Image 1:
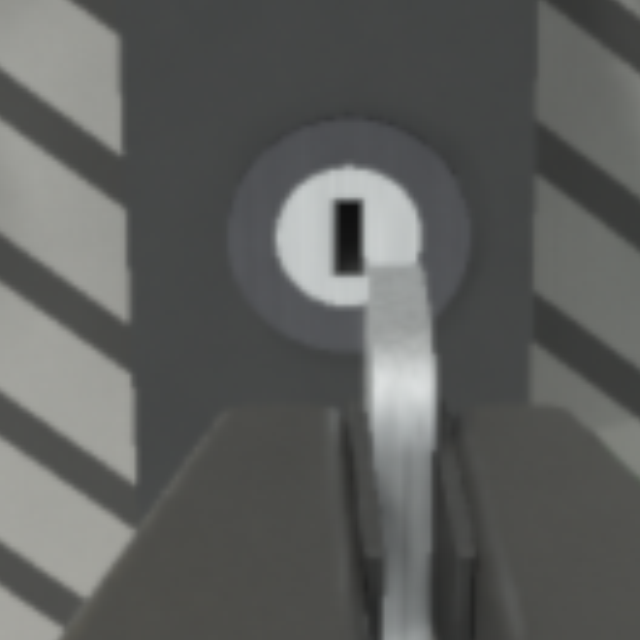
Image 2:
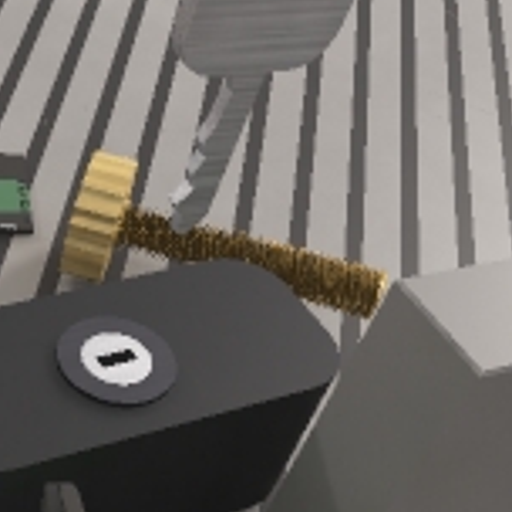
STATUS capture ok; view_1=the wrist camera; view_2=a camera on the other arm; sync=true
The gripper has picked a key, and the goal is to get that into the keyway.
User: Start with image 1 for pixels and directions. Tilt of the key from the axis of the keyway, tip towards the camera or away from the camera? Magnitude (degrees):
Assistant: Away, 4°
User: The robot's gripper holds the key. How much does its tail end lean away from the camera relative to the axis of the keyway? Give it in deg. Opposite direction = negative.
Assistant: -4
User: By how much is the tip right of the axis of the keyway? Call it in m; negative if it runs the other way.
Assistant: 0.0023
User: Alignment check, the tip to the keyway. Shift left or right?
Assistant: Left
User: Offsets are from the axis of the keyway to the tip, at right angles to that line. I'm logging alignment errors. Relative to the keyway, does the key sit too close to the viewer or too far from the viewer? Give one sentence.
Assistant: It sits too close to the viewer.
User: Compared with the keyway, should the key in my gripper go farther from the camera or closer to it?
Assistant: It should go farther from the camera.
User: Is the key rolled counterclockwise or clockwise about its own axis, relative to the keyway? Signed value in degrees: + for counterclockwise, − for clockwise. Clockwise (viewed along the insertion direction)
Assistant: -1
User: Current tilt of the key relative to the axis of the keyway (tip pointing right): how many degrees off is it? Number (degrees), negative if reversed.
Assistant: 0
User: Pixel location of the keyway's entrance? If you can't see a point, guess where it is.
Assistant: (348, 237)
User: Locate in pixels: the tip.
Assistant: (381, 322)
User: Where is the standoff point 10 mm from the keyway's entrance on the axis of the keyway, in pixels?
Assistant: (350, 271)
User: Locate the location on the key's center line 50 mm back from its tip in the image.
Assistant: (399, 549)
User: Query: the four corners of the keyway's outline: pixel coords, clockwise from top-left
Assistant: (332, 198), (364, 197), (364, 276), (333, 276)
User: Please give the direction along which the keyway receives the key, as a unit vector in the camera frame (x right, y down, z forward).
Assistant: [0.03, -0.35, 0.94]
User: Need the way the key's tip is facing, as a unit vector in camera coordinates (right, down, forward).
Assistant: [0.03, -0.28, 0.96]
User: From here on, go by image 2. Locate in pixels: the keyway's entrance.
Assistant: (116, 358)
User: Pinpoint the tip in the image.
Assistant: (178, 228)
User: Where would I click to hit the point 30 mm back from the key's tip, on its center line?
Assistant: (250, 47)
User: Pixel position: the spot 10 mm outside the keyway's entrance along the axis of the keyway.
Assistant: (129, 316)
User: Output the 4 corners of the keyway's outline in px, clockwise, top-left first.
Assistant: (95, 357), (130, 348), (138, 359), (102, 368)
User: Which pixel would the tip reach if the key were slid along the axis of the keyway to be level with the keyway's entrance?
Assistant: (133, 364)
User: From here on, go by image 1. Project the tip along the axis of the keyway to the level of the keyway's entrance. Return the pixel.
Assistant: (373, 212)
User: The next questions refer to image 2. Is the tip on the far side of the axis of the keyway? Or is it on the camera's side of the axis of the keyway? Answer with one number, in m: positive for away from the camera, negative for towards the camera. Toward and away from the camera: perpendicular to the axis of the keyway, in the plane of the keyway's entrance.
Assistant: -0.0002
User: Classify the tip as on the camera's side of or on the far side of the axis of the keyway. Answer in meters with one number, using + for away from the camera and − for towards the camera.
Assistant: -0.0002
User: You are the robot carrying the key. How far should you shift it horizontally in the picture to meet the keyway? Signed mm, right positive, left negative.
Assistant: -3.1 mm
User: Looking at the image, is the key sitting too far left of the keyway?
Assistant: No
